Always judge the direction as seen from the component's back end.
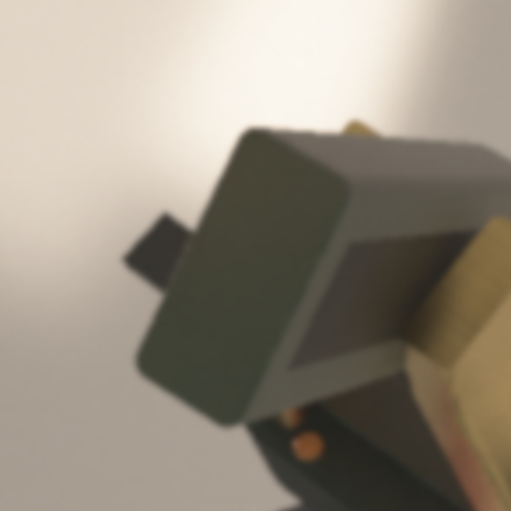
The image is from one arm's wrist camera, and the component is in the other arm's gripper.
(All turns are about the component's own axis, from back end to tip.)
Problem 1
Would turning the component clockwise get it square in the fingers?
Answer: No
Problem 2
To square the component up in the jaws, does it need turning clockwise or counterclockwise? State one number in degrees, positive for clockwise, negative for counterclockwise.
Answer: -5
